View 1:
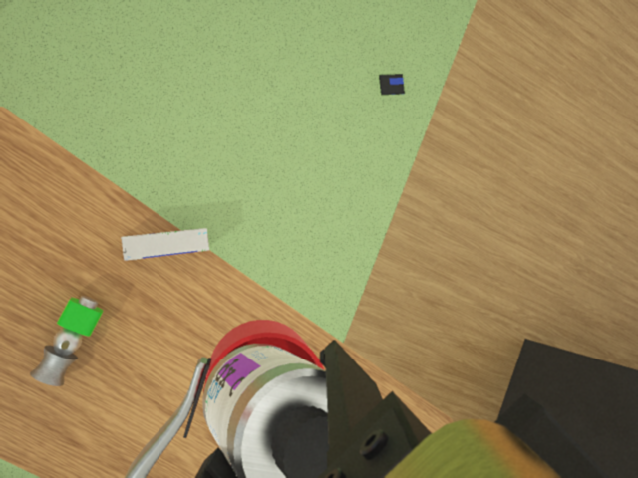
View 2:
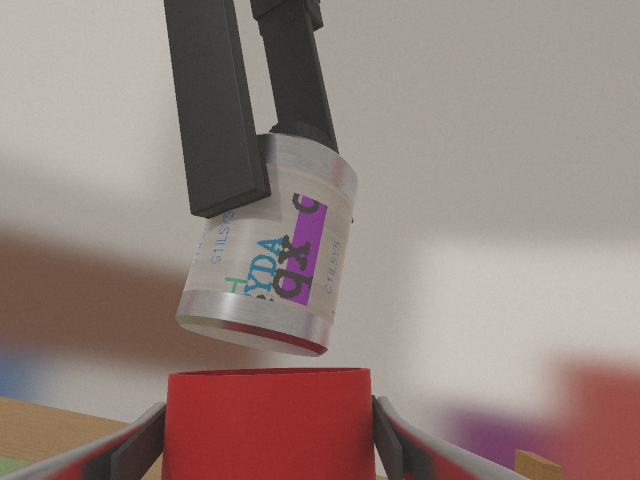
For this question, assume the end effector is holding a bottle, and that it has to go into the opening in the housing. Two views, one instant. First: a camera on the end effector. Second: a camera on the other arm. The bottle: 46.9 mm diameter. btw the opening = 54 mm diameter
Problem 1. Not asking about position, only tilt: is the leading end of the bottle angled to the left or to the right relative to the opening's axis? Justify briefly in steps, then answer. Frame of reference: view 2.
Leading end at [251, 341]
50 mm back along its center line: [286, 196]
If it were straight, that would be at [254, 188]
The difference has a component of 32.5 px to the right
At about 2.95 px/mm, that's 32.5 / 2.95 = 11.0 mm
Its rear end leans asin(11.0 / 50) = 13° that way, so its leading end points to the left
=> left
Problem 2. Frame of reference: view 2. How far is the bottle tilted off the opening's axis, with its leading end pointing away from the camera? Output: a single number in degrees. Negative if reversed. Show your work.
If it were straight, the bottle would be seen about 92° from end-on
It's seen about 95° from end-on
Its rear end leans 95 - 92 = 3° further from the camera, so its leading end points nearer to the camera
=> -3
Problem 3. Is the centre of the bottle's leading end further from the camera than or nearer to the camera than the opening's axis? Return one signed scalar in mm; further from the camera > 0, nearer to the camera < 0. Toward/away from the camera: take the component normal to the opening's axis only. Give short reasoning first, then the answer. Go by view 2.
View 2: leading end at [251, 341], opening at [271, 370]
View 1: leading end at [255, 395], opening at [267, 395]
Let g be the gap along the axis, d the offset away from view 2's camera, and s the offset to the right in view 2
s ≈ -6.3 mm
In view 2 it looks 8.5 mm out along the axis: 1.0 g + 0.03 d = 8.5
In view 1 it looks -1.2 mm out along the axis: 0.28 g - 0.87 d + 0.4 s = -1.2
Solving: g = 8.5 mm, d = 1.2 mm
=> 1.2
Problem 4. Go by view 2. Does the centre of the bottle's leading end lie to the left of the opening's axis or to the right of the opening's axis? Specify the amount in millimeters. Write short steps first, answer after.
Leading end at [251, 341], opening at [271, 370]
Gap along the axis ≈ 8.5 mm
Pushed straight in, it lands at [250, 371]
Its miss has a component of 21.3 px to the left
Scale that way ≈ 3.39 px/mm
Offset = 21.3 / 3.39 = 6.3 mm
=> left, 6.3 mm
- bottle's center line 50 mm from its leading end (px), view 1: [293, 431]
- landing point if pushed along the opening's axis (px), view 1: [254, 390]
